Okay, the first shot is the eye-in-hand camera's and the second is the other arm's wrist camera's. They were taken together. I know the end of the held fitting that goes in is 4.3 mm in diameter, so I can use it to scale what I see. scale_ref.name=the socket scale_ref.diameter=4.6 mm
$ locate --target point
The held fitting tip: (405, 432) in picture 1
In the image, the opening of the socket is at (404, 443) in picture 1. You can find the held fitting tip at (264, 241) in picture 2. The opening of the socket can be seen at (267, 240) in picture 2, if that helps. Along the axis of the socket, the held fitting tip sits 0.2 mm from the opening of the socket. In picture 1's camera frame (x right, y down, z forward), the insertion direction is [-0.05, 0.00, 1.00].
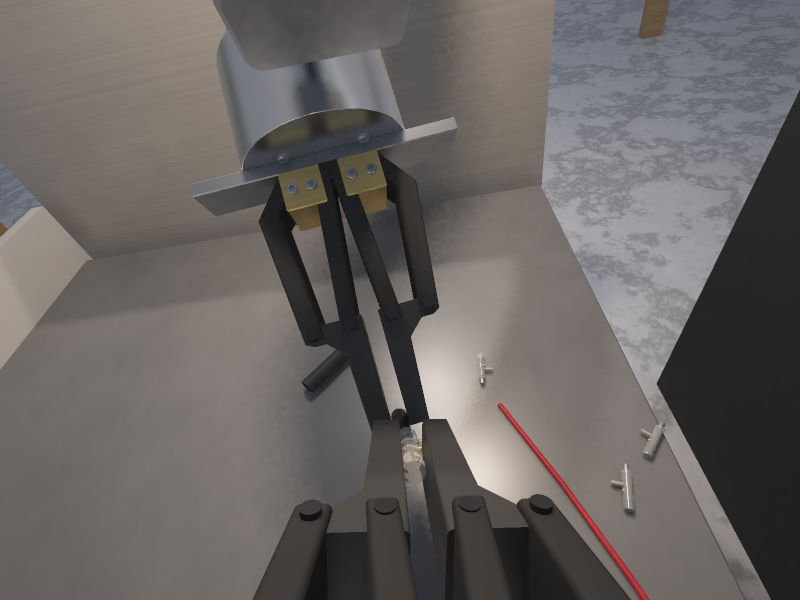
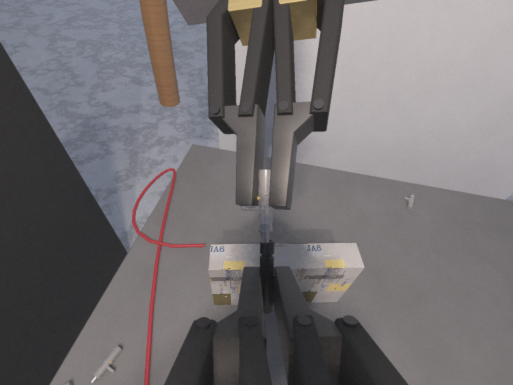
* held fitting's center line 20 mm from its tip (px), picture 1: (410, 453)
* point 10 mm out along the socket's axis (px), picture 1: (406, 453)
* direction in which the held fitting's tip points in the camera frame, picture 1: [-0.05, 0.00, 1.00]
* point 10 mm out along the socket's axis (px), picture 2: (267, 220)
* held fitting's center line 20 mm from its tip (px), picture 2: (265, 199)
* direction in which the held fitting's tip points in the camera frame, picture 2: [-0.02, 1.00, 0.04]
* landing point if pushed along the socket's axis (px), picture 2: (264, 242)
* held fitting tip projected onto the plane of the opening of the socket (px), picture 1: (405, 432)

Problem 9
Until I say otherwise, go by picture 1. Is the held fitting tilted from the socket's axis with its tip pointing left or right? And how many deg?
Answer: 0°

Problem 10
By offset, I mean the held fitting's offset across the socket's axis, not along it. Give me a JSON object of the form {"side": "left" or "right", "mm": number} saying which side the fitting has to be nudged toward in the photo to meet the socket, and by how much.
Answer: {"side": "left", "mm": 1.2}

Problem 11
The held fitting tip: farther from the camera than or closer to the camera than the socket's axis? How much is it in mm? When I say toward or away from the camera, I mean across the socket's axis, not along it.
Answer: 3.7 mm closer

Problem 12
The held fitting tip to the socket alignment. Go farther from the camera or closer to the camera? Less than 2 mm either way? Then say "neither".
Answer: farther
